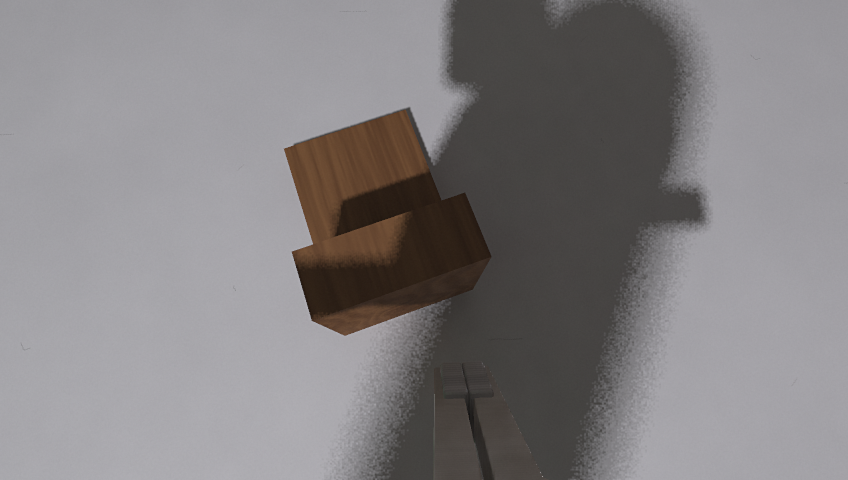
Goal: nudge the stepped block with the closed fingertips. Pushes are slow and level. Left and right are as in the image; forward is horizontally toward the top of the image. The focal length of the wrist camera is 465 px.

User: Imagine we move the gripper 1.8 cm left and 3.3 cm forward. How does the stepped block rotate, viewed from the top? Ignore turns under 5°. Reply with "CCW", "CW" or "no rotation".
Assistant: no rotation

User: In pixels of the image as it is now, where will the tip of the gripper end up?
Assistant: [399, 265]

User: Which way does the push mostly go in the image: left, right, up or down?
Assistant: up

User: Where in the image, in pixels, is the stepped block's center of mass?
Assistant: [386, 244]

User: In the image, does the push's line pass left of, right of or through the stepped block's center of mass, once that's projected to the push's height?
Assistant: Through it

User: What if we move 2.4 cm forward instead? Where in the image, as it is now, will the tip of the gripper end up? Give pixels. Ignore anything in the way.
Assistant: [460, 295]

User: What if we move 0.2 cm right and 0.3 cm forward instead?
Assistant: [467, 371]

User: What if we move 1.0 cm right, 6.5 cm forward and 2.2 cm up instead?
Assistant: [501, 132]

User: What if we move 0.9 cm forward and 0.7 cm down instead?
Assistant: [459, 352]

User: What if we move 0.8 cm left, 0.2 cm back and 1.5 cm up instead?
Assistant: [432, 394]
